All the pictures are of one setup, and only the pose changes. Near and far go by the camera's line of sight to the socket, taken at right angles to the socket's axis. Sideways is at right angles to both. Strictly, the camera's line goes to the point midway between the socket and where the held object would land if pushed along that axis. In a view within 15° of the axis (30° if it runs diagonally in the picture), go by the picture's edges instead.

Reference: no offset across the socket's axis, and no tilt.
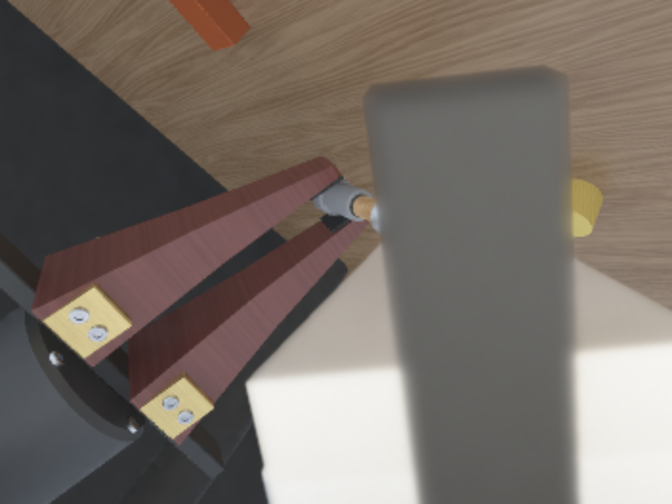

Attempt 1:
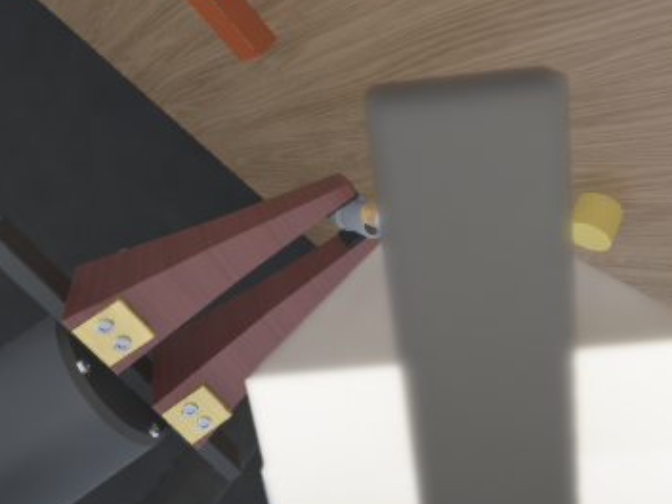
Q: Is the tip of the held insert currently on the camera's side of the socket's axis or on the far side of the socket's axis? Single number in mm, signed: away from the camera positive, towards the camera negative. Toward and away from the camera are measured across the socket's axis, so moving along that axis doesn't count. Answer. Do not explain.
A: -4.8
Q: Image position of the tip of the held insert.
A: (369, 213)

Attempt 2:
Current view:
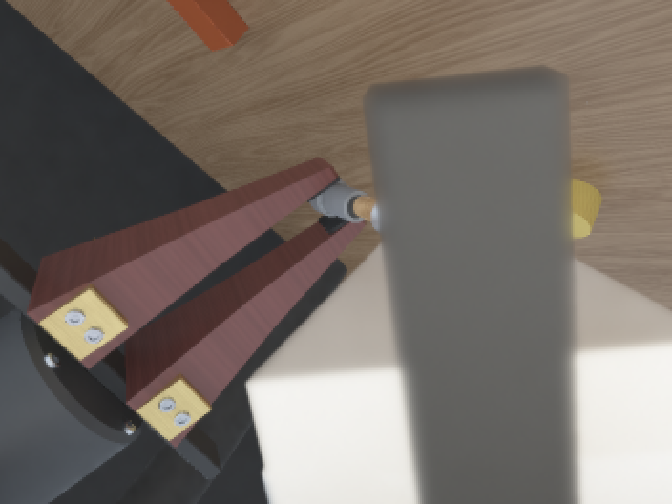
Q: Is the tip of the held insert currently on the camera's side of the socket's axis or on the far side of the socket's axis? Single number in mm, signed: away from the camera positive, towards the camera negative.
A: 1.0
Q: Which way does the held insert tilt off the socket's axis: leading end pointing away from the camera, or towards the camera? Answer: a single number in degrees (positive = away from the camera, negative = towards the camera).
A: 0
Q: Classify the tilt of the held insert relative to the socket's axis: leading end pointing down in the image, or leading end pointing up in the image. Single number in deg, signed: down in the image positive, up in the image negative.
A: 0
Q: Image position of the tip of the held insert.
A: (362, 205)

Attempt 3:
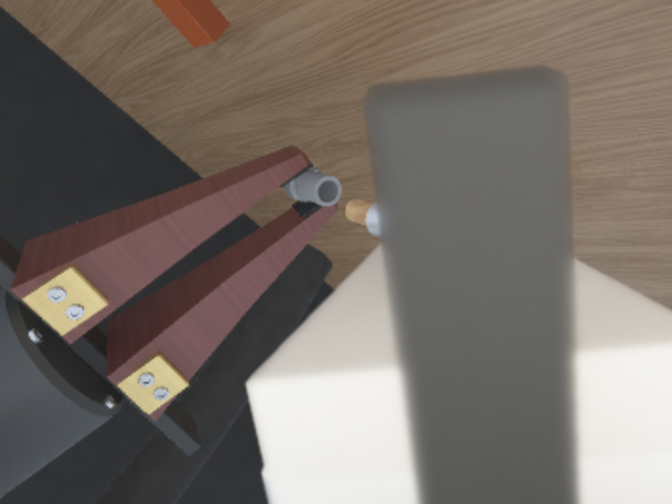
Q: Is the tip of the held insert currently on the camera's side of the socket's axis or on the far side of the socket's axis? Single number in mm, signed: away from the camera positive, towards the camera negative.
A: 1.7
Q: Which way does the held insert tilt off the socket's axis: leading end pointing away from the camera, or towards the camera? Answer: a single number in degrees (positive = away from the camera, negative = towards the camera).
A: -3
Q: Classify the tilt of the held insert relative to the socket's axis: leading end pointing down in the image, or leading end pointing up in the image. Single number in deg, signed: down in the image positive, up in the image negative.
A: 2
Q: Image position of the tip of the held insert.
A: (354, 209)
